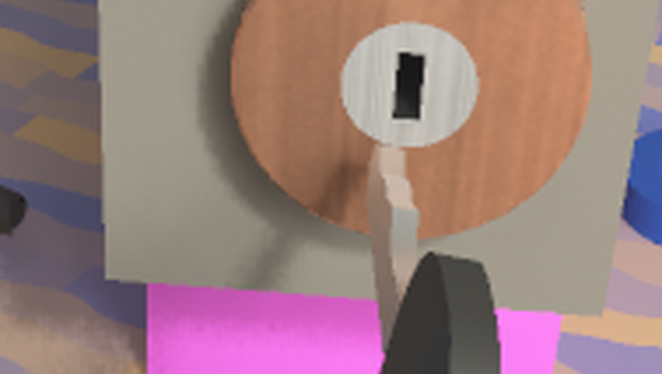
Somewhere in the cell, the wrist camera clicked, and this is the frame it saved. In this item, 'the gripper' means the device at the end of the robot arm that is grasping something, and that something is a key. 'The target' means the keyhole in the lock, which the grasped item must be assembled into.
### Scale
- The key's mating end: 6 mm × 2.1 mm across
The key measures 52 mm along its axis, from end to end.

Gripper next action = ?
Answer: Swing the key's tail end 5° to the left, pivoting on its leading end. Roll it 10° anticlockwise, as seen from its tail end. Shift the key 2 mm to the right and 3 mm toward the viewer. Then guide it straight in.
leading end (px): [384, 154]
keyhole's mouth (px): [409, 86]
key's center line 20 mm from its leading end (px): [400, 271]
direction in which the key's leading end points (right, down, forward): [0.01, -0.55, 0.83]
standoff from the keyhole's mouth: 6 mm
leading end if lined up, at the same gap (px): [407, 119]
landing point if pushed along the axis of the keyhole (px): [386, 120]
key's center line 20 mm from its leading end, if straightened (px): [376, 278]
